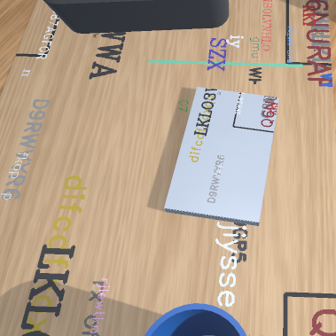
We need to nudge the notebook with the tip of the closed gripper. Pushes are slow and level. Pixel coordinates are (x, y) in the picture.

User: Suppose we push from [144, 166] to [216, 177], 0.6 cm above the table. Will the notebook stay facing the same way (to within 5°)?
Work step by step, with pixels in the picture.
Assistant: In the picture, it goes mostly right.
The center of mass is at [225, 151].
The push's line passes below the center of mass.
Pushing right, below the center of mass, turns it counterclockwise.
Answer: No
